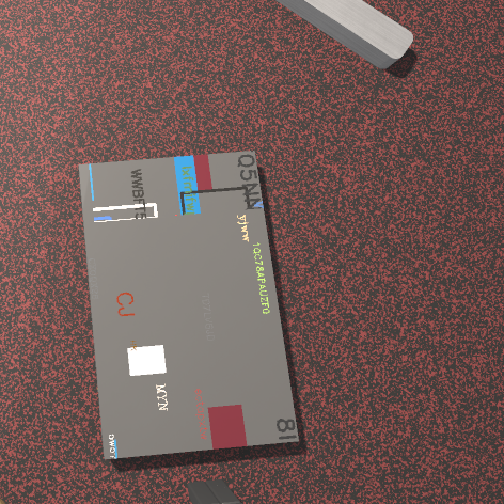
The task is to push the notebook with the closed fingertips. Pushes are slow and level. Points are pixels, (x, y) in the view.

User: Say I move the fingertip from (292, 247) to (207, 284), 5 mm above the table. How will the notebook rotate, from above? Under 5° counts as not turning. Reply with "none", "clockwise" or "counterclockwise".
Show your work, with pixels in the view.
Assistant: In the view, it goes mostly left.
The center of mass is at (181, 296).
The push's line passes through the center of mass.
Pushing left, through the center of mass, slides it with almost no turn.
Answer: none
